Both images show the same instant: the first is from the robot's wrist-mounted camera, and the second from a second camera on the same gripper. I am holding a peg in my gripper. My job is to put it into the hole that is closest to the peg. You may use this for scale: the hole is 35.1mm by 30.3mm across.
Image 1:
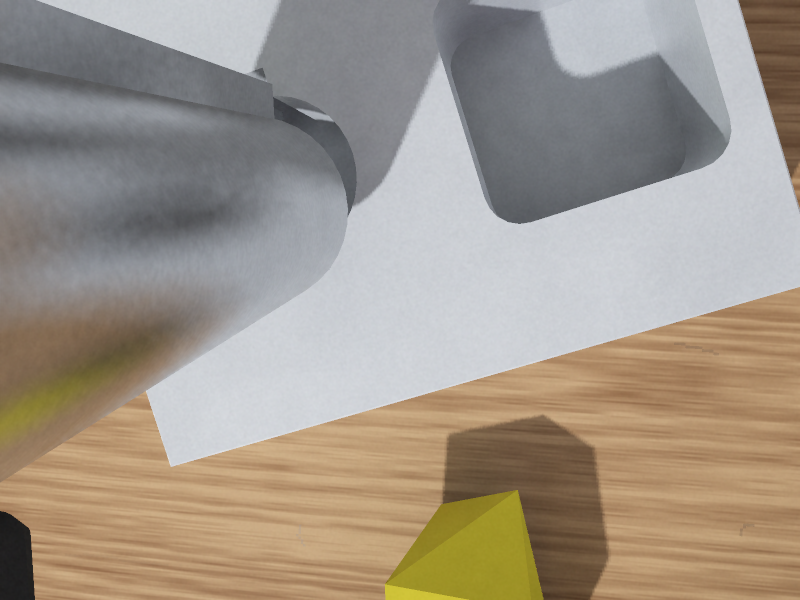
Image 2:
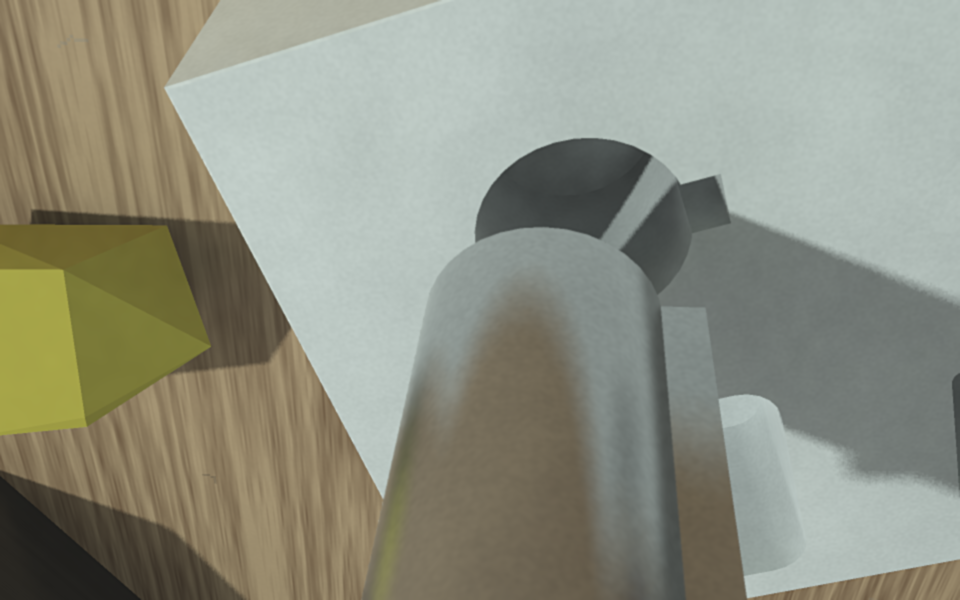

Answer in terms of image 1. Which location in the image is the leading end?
(256, 211)

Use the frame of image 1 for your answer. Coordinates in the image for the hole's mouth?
(275, 179)

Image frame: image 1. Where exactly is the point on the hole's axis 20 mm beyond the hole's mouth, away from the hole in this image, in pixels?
(238, 172)

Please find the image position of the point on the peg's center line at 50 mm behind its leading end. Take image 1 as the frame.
(109, 238)

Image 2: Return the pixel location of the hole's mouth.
(583, 236)

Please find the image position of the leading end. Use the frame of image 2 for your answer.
(542, 327)

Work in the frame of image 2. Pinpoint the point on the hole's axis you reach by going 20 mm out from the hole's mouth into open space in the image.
(594, 322)

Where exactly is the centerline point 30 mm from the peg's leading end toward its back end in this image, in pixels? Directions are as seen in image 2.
(530, 508)

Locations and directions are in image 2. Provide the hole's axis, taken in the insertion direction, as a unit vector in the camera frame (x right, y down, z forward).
[0.02, -0.58, 0.81]

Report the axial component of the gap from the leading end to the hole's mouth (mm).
18.2 mm

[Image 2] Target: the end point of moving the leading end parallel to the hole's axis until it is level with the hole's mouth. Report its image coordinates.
(538, 249)

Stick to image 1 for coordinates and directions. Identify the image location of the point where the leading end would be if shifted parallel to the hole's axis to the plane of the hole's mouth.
(288, 213)

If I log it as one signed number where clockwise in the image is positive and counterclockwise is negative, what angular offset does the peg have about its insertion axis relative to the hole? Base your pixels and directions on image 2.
16°

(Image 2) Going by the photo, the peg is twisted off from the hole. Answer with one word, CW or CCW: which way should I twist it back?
CCW

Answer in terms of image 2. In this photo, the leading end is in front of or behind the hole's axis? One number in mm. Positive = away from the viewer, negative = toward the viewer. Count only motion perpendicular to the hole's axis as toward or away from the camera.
1.5

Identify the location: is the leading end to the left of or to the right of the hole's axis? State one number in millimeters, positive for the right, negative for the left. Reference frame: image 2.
-6.4

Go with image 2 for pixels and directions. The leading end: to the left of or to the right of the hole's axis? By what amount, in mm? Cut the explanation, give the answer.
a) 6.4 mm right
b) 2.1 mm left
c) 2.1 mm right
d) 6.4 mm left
d

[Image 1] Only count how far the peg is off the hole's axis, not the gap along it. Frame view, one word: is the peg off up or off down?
down

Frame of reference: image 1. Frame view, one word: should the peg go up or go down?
up
